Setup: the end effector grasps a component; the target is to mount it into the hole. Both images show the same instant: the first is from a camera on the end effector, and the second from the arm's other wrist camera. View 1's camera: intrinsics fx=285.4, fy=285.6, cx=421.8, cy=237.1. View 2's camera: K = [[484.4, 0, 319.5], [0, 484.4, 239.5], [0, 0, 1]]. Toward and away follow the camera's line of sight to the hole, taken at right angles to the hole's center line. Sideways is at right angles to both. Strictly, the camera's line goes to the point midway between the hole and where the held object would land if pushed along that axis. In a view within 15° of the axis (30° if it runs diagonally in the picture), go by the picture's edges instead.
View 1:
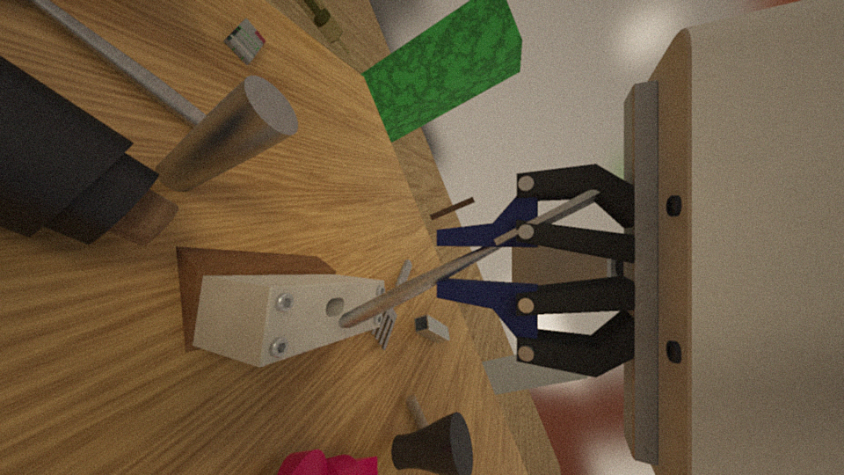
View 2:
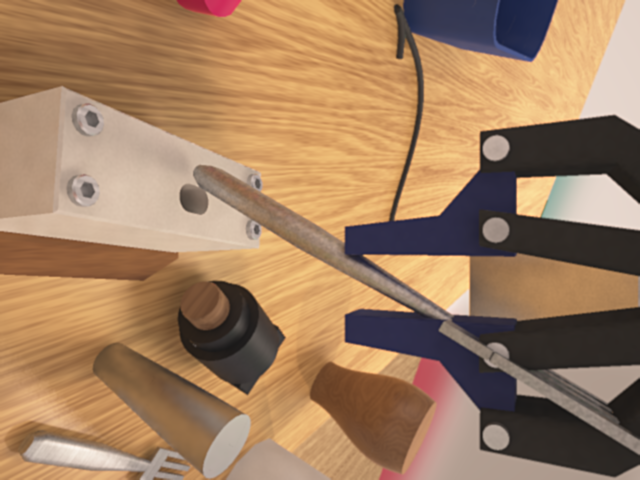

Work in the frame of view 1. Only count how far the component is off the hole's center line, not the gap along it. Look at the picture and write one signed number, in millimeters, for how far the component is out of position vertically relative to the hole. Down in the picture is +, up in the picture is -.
+6.0 mm
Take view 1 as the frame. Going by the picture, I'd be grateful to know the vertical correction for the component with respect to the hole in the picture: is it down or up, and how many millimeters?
Up, 6.0 mm
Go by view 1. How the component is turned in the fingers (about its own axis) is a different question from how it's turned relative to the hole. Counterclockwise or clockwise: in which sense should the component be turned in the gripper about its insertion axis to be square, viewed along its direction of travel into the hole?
Counterclockwise
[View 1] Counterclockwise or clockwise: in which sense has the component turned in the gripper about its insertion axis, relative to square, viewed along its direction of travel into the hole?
Clockwise
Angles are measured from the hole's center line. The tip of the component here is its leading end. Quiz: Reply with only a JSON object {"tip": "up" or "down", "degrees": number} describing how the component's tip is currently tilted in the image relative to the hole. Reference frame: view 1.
{"tip": "down", "degrees": 29.2}
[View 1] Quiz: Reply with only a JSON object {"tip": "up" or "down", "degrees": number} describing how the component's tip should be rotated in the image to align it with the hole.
{"tip": "up", "degrees": 29.2}
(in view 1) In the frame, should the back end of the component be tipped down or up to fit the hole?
down
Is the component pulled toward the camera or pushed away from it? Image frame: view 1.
pushed
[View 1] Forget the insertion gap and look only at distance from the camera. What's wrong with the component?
Too far from the camera.
